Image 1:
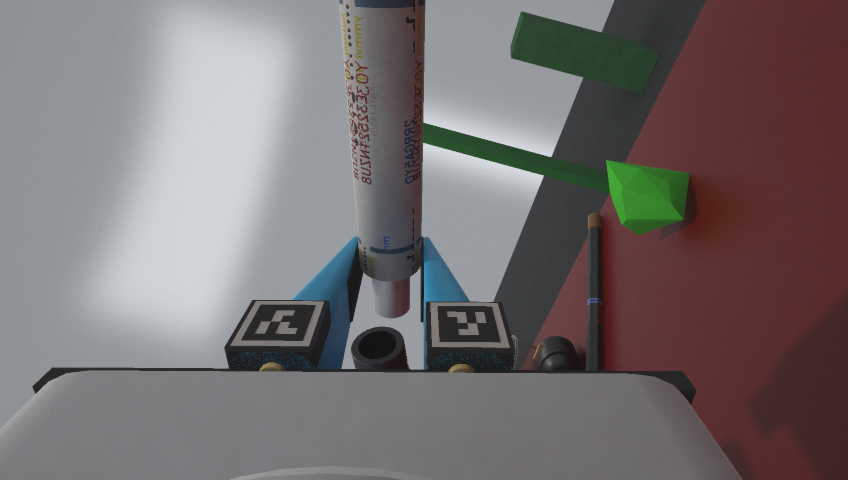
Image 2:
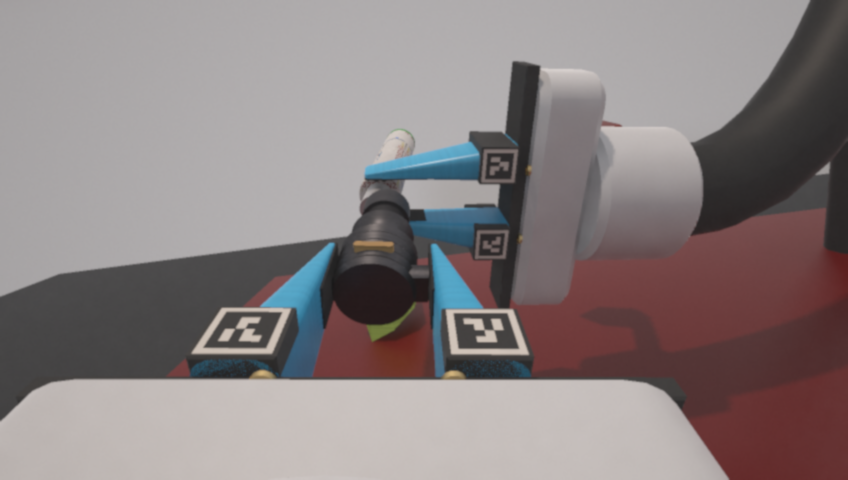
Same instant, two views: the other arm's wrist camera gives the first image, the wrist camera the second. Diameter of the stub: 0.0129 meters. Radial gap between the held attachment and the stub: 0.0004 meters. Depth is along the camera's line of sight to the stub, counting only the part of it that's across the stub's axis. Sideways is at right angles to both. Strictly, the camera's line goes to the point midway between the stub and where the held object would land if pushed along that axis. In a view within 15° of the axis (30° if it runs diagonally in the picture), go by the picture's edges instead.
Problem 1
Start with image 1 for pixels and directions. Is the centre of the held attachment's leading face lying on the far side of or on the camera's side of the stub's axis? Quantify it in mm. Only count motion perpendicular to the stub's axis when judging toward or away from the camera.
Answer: 7.0 mm to the camera's side

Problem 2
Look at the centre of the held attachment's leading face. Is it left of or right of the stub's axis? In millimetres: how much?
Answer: 5.7 mm left

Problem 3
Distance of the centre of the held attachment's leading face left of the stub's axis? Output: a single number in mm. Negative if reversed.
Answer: 5.7

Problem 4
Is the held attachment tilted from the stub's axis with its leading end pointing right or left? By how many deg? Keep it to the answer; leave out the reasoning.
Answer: 7 degrees left

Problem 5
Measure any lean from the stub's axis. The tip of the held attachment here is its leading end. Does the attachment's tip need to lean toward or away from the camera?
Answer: It needs to lean toward the camera.
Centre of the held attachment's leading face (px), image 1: [377, 344]
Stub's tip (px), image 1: [392, 305]
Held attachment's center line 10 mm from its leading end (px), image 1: [381, 364]
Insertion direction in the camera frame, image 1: [0.02, -0.83, -0.56]
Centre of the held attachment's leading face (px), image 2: [387, 209]
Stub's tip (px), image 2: [373, 209]
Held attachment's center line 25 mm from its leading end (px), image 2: [381, 241]
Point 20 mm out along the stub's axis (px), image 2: [366, 227]
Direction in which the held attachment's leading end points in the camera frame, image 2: [0.01, -0.54, 0.84]
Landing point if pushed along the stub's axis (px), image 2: [390, 199]
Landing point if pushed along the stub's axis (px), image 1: [376, 320]

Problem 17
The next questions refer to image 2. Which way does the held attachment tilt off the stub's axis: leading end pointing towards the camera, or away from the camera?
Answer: Towards
